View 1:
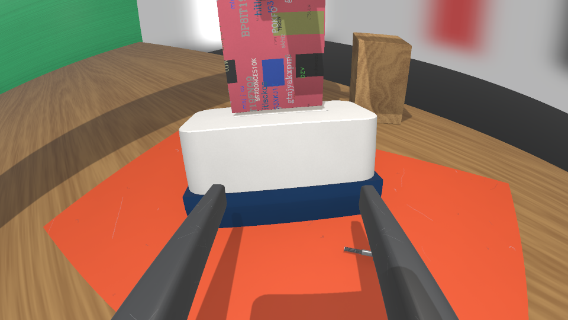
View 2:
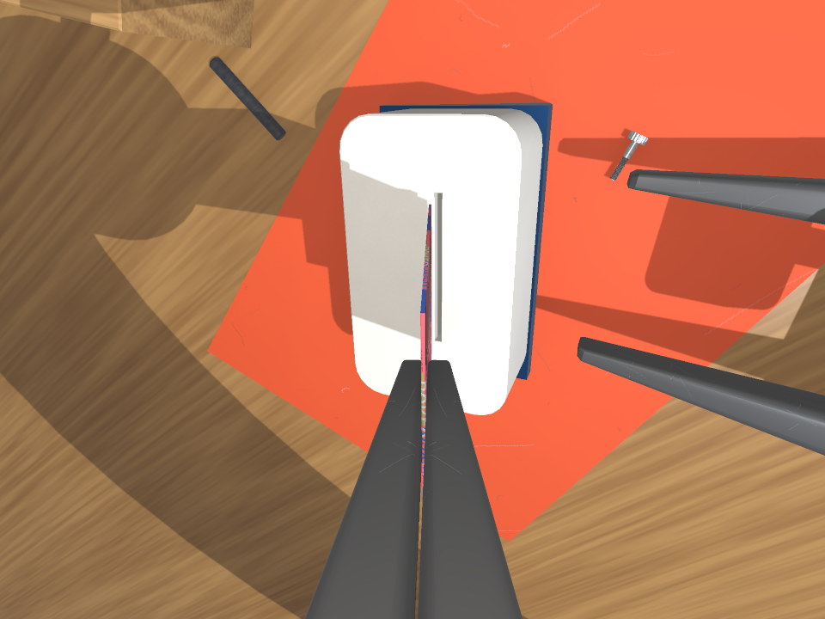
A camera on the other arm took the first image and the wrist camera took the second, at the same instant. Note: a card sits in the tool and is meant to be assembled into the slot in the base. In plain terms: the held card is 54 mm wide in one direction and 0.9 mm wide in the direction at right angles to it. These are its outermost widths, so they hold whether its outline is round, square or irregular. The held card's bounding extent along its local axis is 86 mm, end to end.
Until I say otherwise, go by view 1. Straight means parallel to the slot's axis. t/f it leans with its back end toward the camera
true
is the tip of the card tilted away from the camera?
yes
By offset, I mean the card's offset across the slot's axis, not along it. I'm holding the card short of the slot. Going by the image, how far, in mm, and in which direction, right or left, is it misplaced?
2.3 mm, left
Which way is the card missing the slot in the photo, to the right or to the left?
It's missing it to the left.
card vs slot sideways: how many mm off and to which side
2.3 mm, left
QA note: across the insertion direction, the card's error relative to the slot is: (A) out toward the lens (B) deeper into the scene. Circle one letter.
B
